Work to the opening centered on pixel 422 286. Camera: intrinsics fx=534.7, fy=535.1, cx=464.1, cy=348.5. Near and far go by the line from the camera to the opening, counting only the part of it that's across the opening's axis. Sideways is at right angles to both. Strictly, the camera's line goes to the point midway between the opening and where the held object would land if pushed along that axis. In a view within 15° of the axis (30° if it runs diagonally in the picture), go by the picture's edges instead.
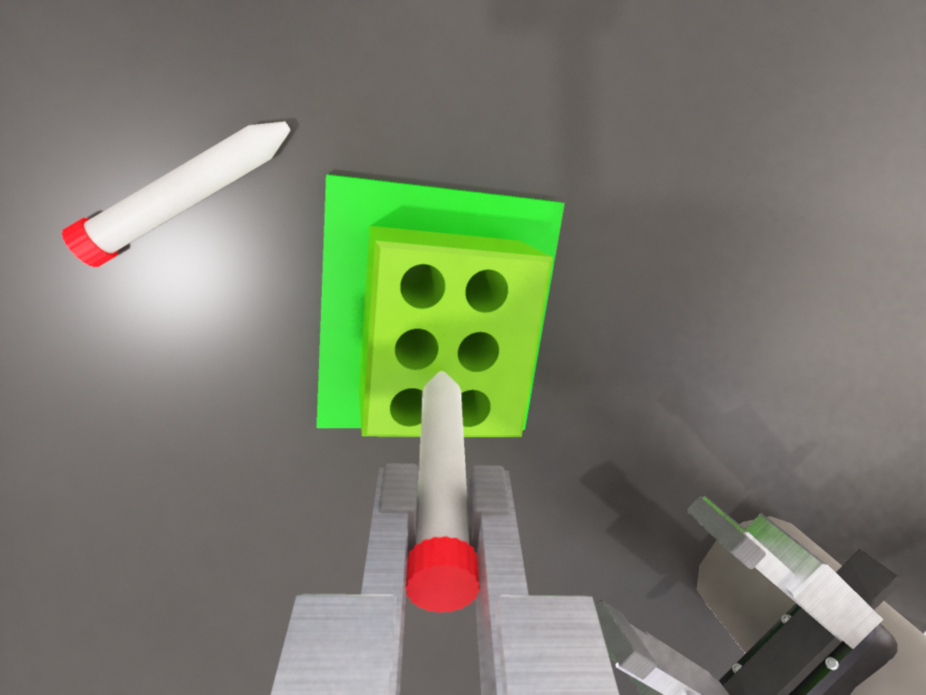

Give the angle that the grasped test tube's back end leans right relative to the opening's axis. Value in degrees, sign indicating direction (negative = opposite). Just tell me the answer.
-13

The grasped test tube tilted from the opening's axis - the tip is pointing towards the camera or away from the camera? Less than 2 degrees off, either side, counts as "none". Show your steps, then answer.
Tip at [441, 374]
50 mm back along its center line: [442, 469]
If it were straight, that would be at [472, 442]
The difference has a component of 12.6 px away from the camera
At about 3.0 px/mm, that's 12.6 / 3.0 = 4.2 mm
Its back end leans asin(4.2 / 50) = 5° that way, so its tip points towards the camera
Final answer: towards

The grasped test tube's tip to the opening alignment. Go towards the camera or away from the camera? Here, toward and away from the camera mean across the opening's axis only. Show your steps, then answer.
Tip at [441, 374], opening at [422, 286]
Gap along the axis ≈ 3.0 mm
Pushed straight in, it lands at [440, 371]
Its miss has a component of 83.8 px away from the camera
Scale that way ≈ 2.61 px/mm
Offset = 83.8 / 2.61 = 32.1 mm
Final answer: towards
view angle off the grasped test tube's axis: 33 degrees
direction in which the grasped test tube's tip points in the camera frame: [-0.04, -0.50, 0.87]
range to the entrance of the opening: 18.9 cm
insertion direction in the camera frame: [-0.21, -0.34, 0.92]
